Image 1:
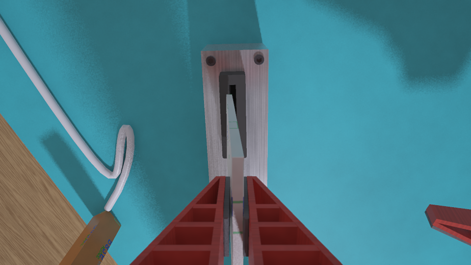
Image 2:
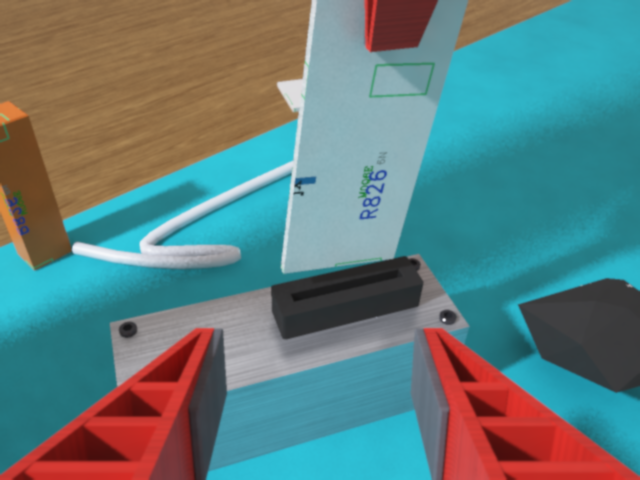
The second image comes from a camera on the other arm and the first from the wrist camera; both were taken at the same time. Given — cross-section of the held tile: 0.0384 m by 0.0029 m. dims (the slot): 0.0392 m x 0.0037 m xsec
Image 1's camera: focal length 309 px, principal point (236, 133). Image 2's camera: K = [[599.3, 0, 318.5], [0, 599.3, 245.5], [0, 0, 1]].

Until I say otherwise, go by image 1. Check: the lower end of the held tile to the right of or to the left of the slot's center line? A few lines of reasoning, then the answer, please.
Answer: Tip at (229, 128), slot at (233, 118)
Gap along the axis ≈ 8.6 mm
Pushed straight in, it lands at (229, 123)
Its miss has a component of 3.5 px left
Scale that way ≈ 1.74 px/mm
Offset = 3.5 / 1.74 = 2.0 mm
So: Left
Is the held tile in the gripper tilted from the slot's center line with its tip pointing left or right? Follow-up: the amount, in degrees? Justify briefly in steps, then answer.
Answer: Tip at (229, 128)
50 mm back along its center line: (232, 161)
If it were straight, that would be at (226, 171)
The difference has a component of 5.0 px right
At about 2.51 px/mm, that's 5.0 / 2.51 = 2.0 mm
Its rear end leans asin(2.0 / 50) = 2° that way, so its tip points left
So: Left, 2°
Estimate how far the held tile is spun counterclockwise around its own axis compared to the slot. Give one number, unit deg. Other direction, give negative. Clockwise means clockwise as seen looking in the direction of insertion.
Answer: -1
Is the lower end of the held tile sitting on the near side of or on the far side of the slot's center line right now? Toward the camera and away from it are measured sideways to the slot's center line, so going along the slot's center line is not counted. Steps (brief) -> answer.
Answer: Image 1: tip at (229, 128), slot at (233, 118)
Image 2: tip at (338, 263), slot at (348, 284)
Let g be the gap along the axis, d the offset away from image 1's camera, and s the offset to the right in image 1
s ≈ -2.0 mm
In image 1 it looks 5.7 mm out along the axis: 0.31 g + 0.95 d + 0.02 s = 5.7
In image 2 it looks 6.6 mm out along the axis: 0.71 g - 0.25 d - 0.66 s = 6.6
Solving: g = 8.6 mm, d = 3.2 mm
So: Far side
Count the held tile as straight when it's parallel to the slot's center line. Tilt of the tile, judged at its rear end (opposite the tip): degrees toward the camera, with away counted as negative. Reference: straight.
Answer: 5°
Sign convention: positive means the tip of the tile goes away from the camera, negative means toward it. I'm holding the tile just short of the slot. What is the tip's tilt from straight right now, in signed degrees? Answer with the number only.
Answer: 5
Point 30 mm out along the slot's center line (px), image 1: (232, 137)
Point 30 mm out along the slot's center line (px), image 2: (354, 214)
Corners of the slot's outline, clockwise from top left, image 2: (290, 293), (398, 268), (403, 275), (294, 301)
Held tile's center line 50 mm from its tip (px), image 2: (365, 132)
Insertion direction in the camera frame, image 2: [-0.03, 0.75, 0.66]
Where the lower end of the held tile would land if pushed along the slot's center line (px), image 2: (337, 281)
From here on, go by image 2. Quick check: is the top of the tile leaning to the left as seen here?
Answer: No.
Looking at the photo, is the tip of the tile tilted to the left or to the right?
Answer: To the left.
